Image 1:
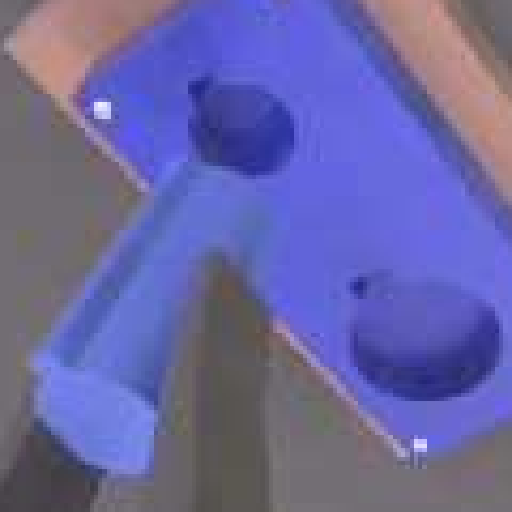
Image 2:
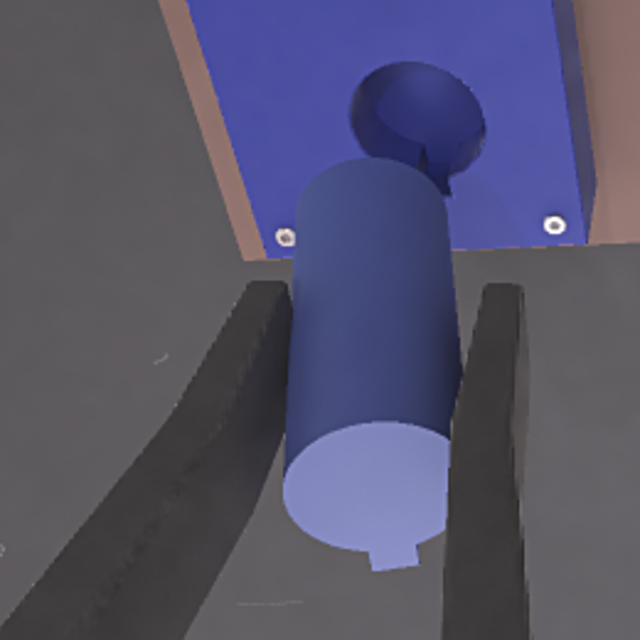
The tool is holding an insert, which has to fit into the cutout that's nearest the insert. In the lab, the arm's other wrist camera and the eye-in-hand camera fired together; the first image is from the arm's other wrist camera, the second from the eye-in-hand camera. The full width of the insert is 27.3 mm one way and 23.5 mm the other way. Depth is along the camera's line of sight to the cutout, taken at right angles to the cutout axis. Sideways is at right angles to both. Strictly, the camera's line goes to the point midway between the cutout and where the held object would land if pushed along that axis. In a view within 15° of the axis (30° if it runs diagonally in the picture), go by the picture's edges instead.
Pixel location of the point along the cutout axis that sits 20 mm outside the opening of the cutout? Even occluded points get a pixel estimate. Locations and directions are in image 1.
[229, 178]
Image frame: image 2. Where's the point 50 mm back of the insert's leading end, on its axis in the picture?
[378, 441]
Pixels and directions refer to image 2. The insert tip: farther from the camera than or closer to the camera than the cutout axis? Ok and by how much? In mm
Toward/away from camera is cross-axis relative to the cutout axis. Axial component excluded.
closer, 1 mm
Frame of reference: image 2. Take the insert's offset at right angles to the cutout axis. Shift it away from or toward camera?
Away
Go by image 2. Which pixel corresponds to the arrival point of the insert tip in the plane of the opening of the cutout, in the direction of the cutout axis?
[411, 116]
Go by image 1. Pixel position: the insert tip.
[227, 215]
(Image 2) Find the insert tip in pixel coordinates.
[372, 219]
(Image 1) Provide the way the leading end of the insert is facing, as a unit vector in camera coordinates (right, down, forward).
[0.22, -0.63, 0.74]
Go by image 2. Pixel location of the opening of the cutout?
[417, 123]
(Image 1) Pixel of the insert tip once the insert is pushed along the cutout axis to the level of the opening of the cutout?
[249, 137]
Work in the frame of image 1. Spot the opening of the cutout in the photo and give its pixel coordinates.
[242, 134]
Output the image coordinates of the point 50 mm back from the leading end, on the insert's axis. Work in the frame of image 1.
[123, 387]
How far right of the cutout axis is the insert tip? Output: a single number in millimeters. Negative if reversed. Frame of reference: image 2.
-1
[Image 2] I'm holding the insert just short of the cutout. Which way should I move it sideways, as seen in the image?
Right.
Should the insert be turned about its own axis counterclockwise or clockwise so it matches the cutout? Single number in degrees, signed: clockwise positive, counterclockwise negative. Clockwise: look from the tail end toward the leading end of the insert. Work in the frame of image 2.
-4
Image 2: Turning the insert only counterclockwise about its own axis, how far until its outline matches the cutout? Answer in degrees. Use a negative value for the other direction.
4
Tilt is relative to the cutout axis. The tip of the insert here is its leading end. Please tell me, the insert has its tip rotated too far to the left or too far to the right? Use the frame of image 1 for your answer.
Too far to the right.
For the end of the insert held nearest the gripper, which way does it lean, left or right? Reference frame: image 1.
left
